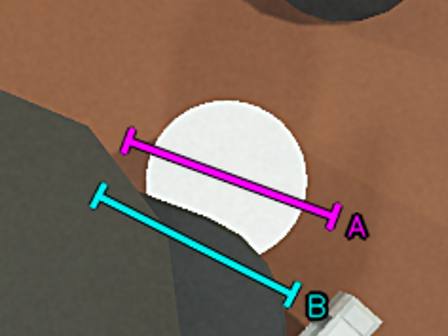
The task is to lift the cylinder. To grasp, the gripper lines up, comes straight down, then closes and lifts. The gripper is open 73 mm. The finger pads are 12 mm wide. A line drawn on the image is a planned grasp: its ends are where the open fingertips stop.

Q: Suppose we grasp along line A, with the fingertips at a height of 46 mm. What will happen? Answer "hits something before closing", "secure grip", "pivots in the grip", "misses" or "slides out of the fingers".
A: secure grip
